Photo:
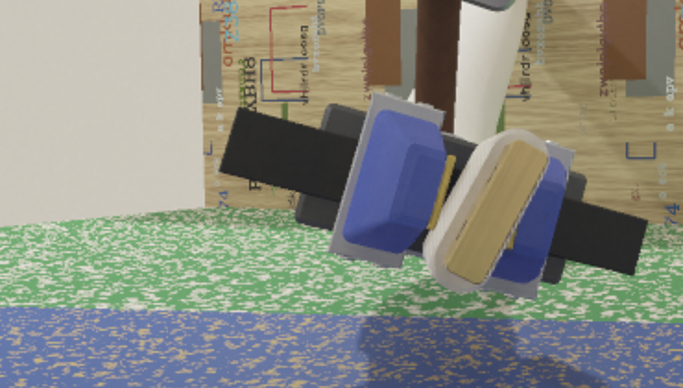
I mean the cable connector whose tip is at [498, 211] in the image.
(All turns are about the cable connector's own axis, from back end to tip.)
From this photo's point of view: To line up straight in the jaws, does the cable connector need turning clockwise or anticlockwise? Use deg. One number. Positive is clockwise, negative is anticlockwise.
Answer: -13
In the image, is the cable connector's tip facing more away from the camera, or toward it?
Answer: toward
